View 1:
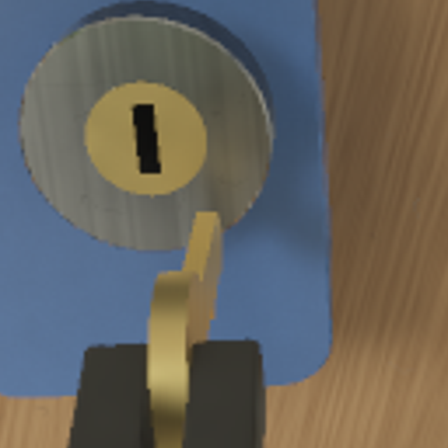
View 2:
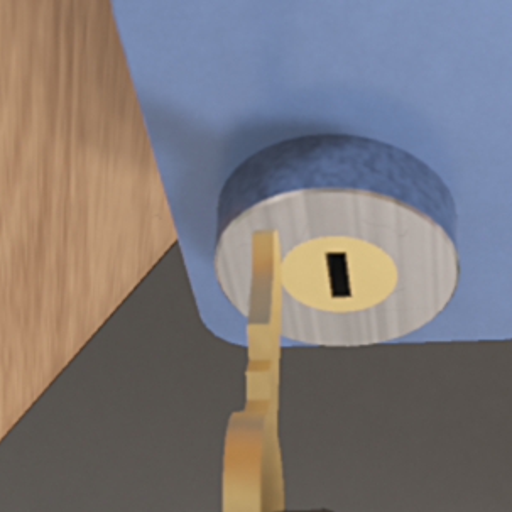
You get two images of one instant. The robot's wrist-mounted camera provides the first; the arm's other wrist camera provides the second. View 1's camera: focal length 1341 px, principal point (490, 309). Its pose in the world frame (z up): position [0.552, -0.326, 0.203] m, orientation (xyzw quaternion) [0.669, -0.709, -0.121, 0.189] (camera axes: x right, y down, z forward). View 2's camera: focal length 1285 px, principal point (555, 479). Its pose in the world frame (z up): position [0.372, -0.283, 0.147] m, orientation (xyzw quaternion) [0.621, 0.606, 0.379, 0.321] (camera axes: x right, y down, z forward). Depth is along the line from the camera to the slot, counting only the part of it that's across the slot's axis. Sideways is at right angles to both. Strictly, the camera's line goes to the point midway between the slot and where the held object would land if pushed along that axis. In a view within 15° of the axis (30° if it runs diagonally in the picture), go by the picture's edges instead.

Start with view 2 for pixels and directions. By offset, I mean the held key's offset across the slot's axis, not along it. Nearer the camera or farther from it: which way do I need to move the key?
Farther from it.

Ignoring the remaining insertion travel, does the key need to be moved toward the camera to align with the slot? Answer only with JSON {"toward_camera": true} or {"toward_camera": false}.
{"toward_camera": false}

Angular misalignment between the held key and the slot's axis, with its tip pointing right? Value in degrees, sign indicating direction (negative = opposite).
0

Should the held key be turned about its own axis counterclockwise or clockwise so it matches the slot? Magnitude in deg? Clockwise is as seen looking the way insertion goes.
1° counterclockwise
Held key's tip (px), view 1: (212, 235)
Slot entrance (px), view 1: (146, 139)
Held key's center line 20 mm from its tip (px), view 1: (197, 301)
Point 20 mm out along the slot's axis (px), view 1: (124, 195)
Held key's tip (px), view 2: (267, 236)
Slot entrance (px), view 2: (338, 275)
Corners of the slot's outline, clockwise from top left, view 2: (324, 251), (346, 251), (352, 297), (331, 297)
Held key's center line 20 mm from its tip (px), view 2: (261, 375)
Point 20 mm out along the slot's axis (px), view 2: (338, 404)
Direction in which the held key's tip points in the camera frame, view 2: [-0.08, -0.86, 0.51]
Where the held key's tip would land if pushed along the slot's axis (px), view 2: (268, 213)
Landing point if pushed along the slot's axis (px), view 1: (214, 224)
